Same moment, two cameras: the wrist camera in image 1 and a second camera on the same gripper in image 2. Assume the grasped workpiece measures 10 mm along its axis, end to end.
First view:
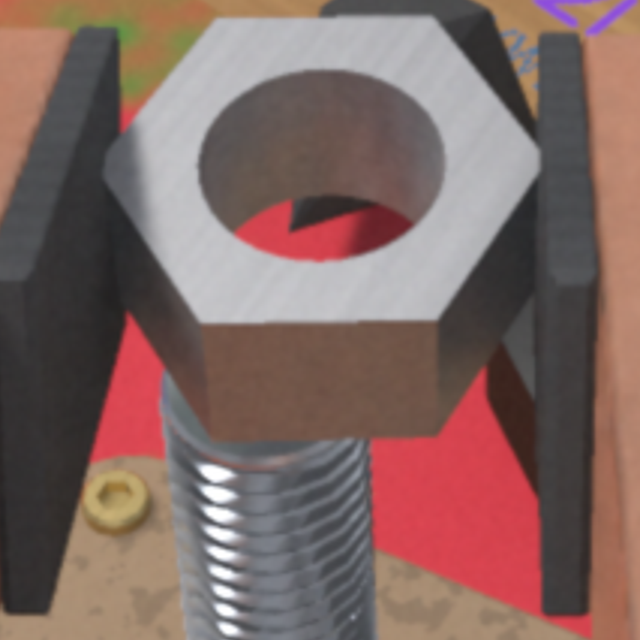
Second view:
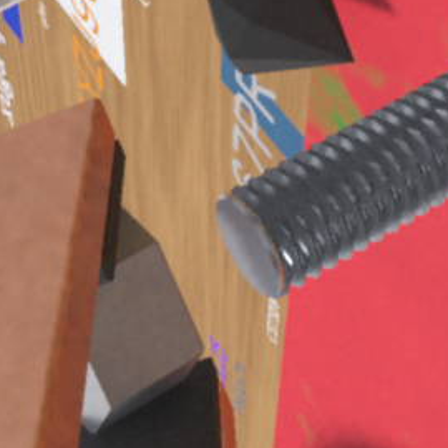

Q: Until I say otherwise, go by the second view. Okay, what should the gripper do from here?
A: Tilt the grasped workpiece's tail end 3° away from the camera, pivoting on its leading end. Move the grasped workpiece 2.4 mm down in the image and 4.8 mm away from the camera. Then guide it straight on.
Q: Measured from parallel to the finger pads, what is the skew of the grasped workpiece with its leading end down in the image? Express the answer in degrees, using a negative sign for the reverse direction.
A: 0
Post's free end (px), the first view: (264, 378)
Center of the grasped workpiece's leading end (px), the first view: (327, 287)
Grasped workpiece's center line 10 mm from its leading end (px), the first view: (322, 165)
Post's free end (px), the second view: (246, 248)
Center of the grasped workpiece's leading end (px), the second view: (138, 279)
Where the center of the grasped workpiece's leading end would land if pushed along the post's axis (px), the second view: (247, 219)
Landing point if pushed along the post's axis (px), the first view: (333, 430)
